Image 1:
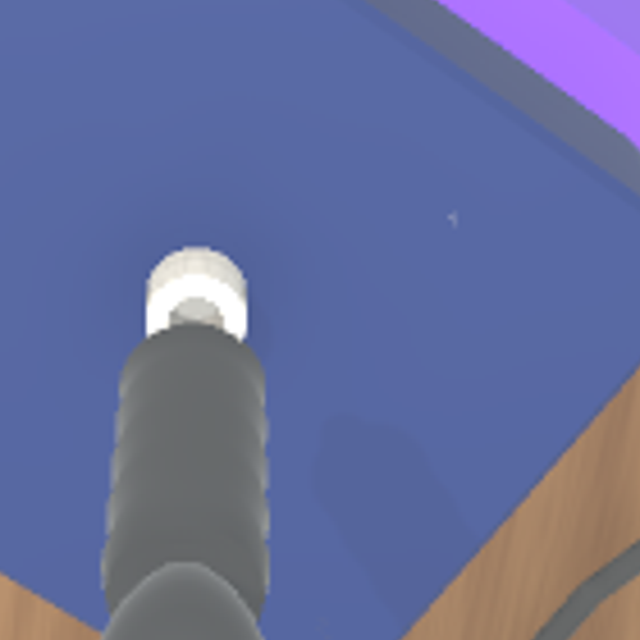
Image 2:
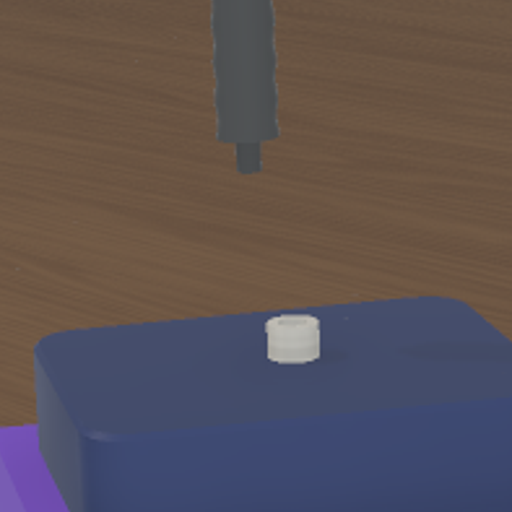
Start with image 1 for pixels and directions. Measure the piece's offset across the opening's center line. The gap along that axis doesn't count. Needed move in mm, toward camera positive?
-8.6 mm
